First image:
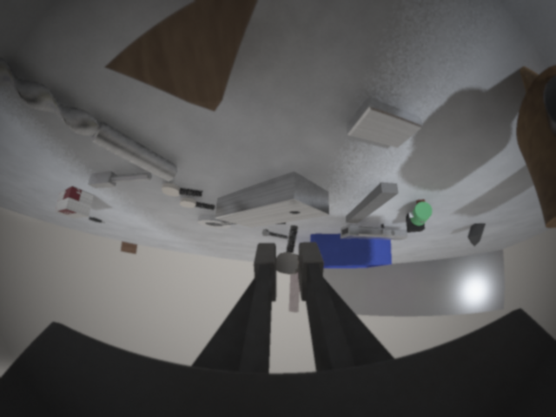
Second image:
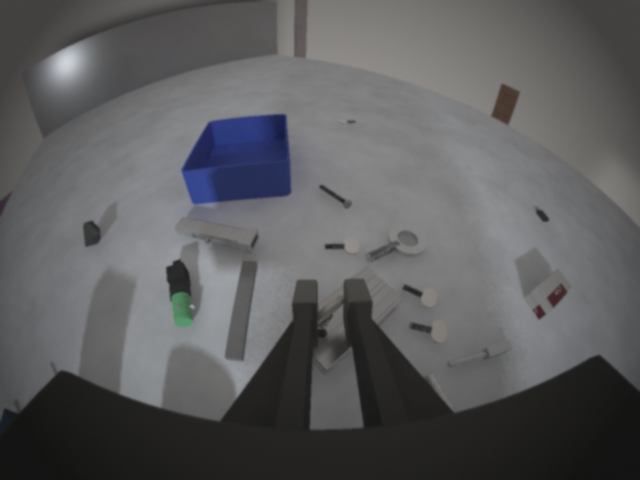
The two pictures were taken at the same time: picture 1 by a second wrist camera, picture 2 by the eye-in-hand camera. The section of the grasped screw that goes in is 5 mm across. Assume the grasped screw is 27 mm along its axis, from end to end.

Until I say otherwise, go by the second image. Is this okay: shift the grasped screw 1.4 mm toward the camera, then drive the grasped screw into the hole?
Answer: No. Swing the grasped screw's back end 8.4 deg left, pivoting on its tip. Then make that move, and slide it straight in.
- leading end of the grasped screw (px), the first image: (294, 225)
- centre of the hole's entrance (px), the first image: (294, 212)
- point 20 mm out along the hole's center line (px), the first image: (293, 247)
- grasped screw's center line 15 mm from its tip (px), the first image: (289, 251)
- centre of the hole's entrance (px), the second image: (322, 332)
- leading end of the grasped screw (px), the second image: (322, 325)
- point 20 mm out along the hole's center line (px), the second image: (323, 318)
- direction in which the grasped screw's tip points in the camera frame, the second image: [-0.19, 0.67, 0.72]
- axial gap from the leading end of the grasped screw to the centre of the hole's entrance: 7.4 mm
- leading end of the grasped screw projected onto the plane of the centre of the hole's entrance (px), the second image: (321, 330)
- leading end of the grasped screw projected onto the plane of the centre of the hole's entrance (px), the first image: (294, 213)
